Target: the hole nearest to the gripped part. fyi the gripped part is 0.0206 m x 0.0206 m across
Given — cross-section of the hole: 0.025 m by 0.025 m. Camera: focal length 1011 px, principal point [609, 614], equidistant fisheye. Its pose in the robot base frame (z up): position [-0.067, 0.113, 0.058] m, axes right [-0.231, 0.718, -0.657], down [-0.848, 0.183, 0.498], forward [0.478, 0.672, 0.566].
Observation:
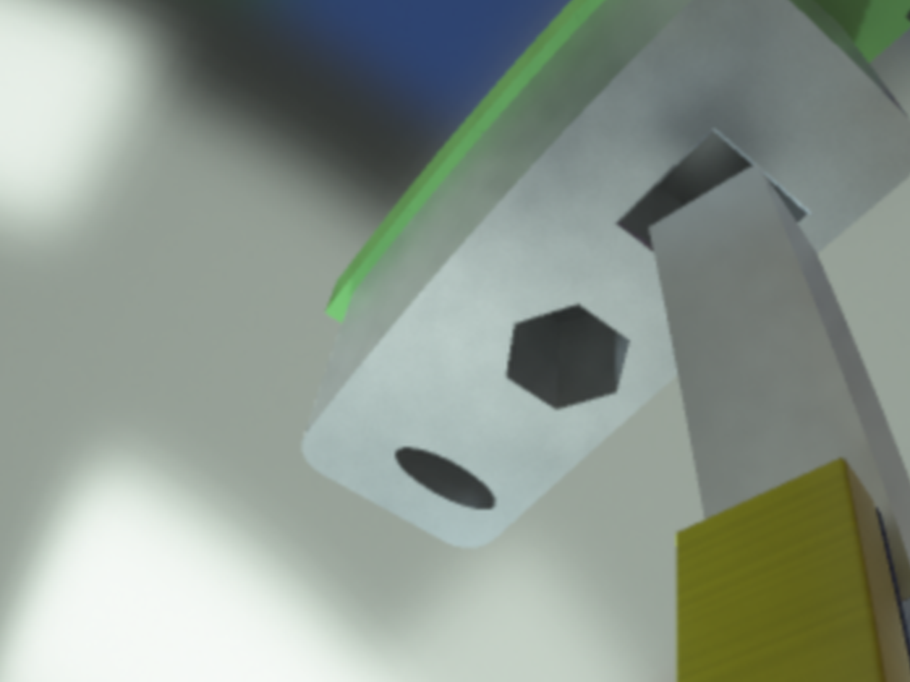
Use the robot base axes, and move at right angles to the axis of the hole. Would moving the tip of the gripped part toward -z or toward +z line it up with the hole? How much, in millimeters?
6 mm +z
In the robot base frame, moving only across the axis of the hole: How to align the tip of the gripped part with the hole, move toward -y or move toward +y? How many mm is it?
4 mm +y
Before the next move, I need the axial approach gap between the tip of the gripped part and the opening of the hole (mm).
21
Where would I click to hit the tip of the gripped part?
[734, 239]
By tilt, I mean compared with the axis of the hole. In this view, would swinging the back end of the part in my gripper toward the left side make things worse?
No
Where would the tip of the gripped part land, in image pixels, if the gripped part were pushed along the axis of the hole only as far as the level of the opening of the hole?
[721, 186]
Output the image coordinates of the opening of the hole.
[715, 218]
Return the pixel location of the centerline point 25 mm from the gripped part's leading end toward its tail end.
[762, 323]
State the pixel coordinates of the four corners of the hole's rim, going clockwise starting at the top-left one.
[619, 222], [713, 132], [808, 215], [715, 297]
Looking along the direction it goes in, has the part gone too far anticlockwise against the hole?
No
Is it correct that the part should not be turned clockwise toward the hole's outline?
Yes
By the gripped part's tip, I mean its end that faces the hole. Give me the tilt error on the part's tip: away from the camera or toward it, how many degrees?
Toward the camera, 2°
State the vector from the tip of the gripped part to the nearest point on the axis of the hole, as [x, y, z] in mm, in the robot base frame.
[-1.1, 3.5, 5.5]
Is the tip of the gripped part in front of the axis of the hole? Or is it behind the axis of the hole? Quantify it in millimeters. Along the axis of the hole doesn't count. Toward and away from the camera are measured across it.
6 mm in front
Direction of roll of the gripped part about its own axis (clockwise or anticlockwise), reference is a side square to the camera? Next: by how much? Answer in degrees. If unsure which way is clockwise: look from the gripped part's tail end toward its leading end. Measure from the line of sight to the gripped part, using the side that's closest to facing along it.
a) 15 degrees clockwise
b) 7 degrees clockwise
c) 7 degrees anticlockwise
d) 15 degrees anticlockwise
d
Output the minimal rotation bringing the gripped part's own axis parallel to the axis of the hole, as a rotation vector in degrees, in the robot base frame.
[0, 1, 3]
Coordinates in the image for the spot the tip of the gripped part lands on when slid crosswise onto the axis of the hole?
[727, 273]
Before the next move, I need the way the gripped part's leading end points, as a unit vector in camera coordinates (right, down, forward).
[-0.06, -0.77, 0.63]
